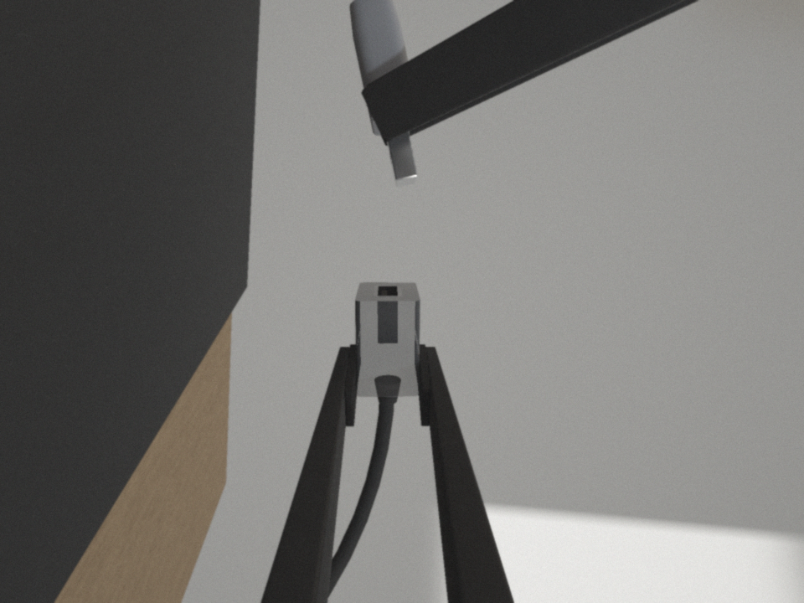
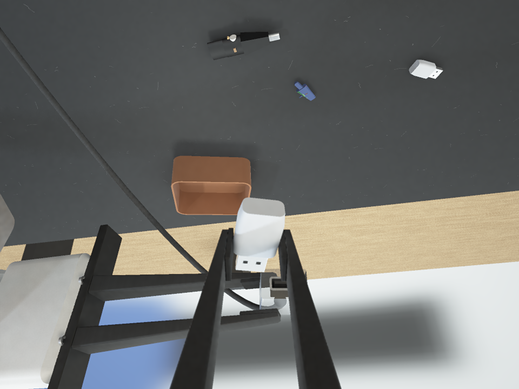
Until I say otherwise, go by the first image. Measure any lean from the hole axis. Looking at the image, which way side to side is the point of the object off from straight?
Right
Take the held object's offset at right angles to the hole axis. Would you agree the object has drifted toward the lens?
Yes
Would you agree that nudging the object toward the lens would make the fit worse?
Yes
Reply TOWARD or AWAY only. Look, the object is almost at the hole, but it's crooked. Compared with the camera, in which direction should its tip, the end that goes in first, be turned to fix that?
AWAY
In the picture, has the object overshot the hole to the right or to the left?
It has overshot to the right.
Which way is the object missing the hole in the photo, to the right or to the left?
It's missing it to the right.
